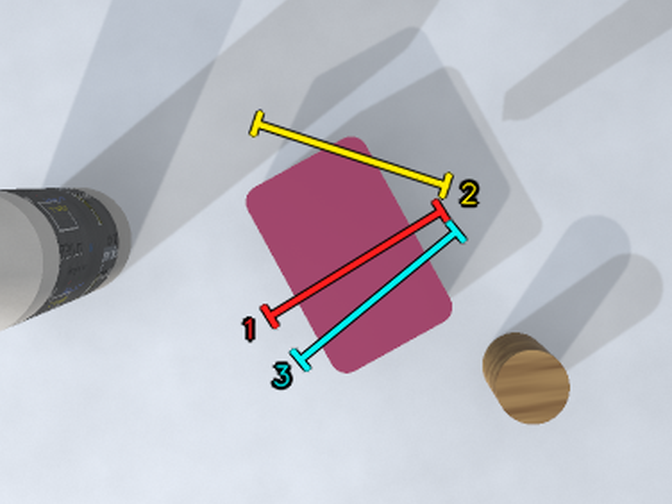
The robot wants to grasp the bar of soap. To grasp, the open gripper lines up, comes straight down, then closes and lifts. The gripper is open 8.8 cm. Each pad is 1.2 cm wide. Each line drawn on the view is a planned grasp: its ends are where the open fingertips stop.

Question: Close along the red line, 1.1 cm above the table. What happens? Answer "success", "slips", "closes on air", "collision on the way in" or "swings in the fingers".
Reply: success
